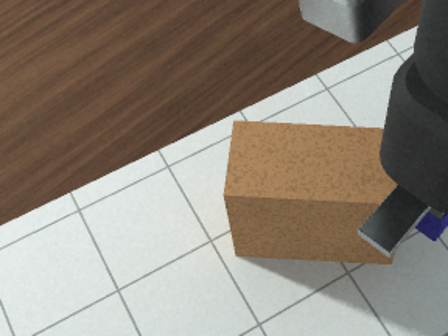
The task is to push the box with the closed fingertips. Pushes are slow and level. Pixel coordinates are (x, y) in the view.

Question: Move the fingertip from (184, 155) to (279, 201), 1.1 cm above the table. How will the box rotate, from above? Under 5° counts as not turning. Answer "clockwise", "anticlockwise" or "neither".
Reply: neither
